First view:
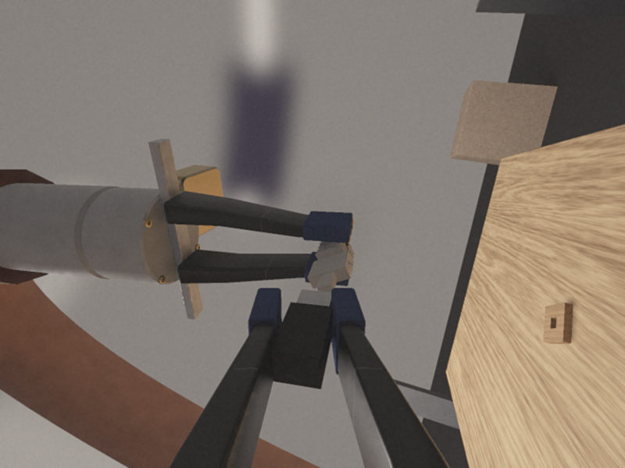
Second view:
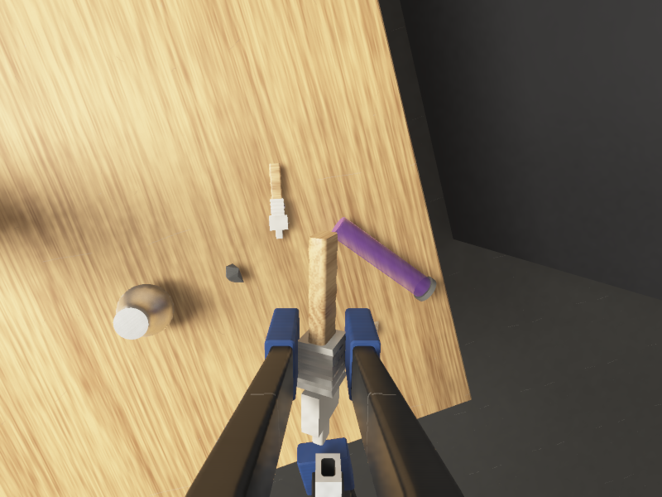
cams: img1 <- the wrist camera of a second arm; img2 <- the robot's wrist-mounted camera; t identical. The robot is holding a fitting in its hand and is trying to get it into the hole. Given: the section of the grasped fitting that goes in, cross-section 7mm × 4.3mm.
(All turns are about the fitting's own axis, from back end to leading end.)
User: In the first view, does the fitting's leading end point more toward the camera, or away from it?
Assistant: Toward
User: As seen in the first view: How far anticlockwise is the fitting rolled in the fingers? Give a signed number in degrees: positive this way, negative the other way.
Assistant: 24
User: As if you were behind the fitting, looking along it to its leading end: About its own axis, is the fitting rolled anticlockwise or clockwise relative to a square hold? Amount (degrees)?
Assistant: Clockwise, 24 degrees
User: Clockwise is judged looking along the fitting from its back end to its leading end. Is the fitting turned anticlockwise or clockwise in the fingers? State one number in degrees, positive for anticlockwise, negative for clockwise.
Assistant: -24
